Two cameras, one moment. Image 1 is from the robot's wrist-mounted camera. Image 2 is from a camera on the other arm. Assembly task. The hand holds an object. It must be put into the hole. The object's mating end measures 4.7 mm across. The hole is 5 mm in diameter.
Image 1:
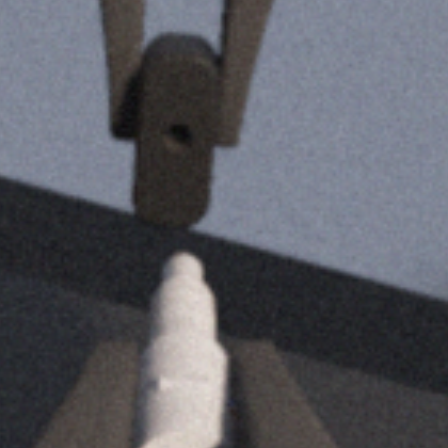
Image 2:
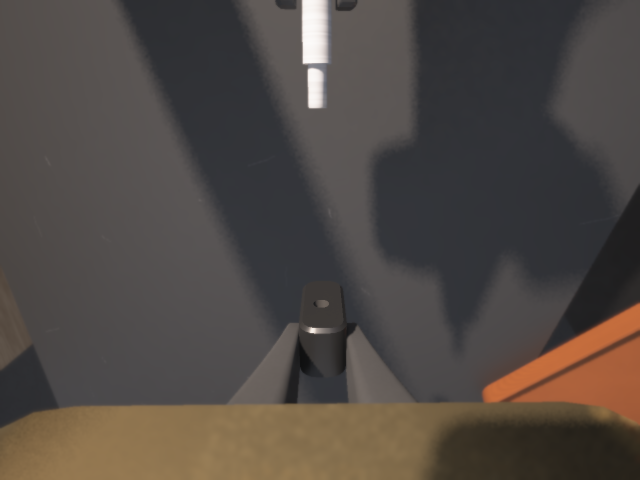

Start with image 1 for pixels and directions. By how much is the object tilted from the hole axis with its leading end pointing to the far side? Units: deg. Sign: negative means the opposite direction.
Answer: 2.7

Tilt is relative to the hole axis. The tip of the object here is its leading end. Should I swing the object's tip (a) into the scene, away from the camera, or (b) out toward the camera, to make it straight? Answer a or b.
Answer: b

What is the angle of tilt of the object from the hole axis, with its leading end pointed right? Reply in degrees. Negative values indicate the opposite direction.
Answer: -0.3

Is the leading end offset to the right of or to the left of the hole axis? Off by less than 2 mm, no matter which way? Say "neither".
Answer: neither
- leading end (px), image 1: [182, 271]
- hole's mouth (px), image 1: [178, 137]
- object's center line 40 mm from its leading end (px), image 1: [183, 441]
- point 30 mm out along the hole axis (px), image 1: [177, 202]
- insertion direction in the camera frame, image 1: [-0.03, -0.25, 0.97]
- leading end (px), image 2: [317, 107]
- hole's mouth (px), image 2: [321, 303]
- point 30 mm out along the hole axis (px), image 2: [320, 212]
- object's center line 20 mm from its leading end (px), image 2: [317, 18]
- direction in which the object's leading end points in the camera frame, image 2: [0.00, 0.93, 0.37]
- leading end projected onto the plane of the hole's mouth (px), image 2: [318, 307]
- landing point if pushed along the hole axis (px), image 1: [183, 126]

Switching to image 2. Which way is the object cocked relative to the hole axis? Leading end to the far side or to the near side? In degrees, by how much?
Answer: far side, 2.7°

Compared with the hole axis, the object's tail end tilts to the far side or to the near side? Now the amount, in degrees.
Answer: near side, 2.7°

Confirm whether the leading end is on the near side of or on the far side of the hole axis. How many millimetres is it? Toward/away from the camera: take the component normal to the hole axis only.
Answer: near side, 2 mm

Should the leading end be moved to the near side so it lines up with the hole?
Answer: no
